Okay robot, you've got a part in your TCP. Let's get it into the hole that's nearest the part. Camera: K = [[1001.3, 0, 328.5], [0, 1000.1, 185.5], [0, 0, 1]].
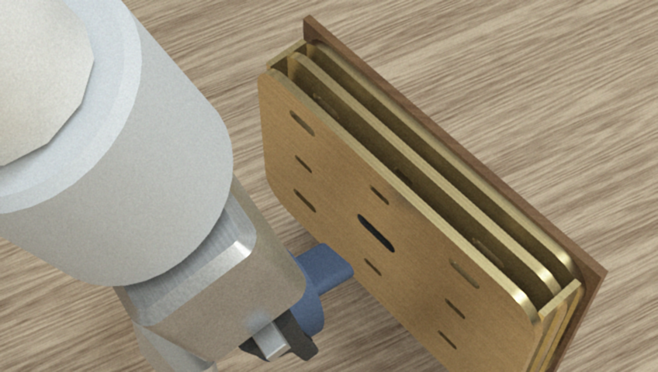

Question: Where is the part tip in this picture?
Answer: x=337, y=259
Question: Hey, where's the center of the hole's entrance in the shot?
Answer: x=375, y=233
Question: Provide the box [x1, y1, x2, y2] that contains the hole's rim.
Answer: [357, 214, 394, 252]
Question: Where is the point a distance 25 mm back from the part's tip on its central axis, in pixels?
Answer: x=291, y=285
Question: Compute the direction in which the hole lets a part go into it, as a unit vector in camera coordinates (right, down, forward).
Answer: [0.75, -0.56, 0.36]
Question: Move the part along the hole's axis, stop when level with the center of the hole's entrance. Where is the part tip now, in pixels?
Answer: x=375, y=229
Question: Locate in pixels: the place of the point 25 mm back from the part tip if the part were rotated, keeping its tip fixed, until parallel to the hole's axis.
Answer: x=294, y=293
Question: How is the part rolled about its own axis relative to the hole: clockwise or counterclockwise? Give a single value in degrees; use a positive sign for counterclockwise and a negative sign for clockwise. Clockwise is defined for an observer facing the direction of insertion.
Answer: +17
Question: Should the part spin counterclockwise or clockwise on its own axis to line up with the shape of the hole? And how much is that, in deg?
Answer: 17 degrees clockwise
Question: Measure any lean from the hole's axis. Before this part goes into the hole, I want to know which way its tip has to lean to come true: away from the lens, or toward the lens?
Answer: Toward the lens
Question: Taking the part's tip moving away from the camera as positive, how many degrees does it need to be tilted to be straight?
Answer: -6°
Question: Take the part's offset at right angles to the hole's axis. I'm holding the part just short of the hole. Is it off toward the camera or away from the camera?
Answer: It's off toward the camera.
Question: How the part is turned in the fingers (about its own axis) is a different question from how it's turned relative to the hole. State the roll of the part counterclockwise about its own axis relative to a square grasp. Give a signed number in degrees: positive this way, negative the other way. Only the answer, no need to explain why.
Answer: +17
